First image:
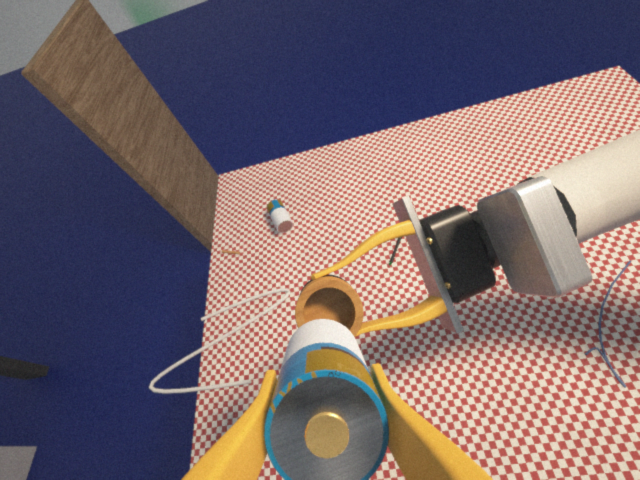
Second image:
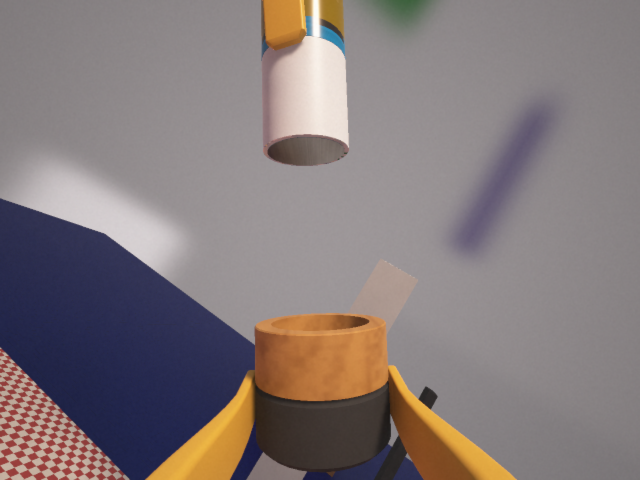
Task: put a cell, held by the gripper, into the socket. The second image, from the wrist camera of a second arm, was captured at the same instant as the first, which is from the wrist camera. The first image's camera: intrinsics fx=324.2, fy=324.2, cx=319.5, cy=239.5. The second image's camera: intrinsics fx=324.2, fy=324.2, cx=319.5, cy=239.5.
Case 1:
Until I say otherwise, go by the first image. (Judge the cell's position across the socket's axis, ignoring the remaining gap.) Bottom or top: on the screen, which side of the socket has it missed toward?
bottom
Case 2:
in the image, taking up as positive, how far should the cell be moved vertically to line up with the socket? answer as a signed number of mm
+6 mm
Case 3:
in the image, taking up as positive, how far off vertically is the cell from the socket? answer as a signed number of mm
-6 mm
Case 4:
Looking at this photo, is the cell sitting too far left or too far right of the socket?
It's sitting too far left.
